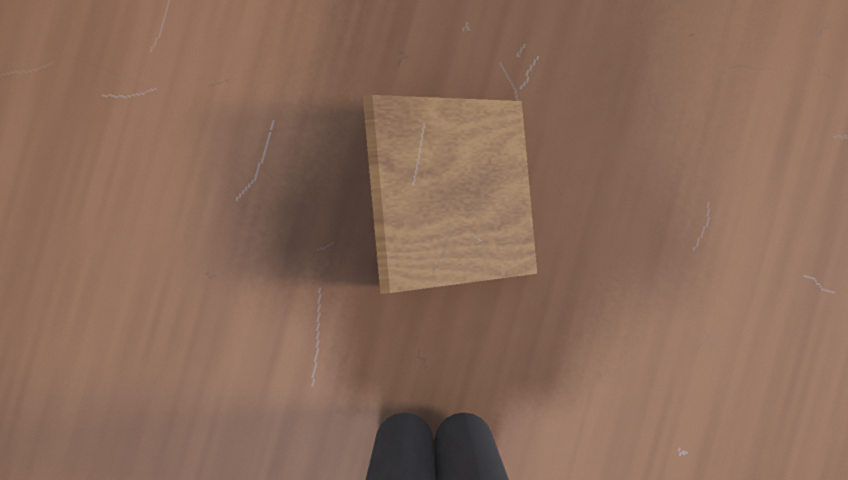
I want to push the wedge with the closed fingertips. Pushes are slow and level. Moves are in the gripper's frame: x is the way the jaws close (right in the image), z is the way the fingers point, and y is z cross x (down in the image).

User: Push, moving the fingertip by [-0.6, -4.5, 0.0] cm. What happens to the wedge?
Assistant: It slides, and turns clockwise by about 10° (seen from above).
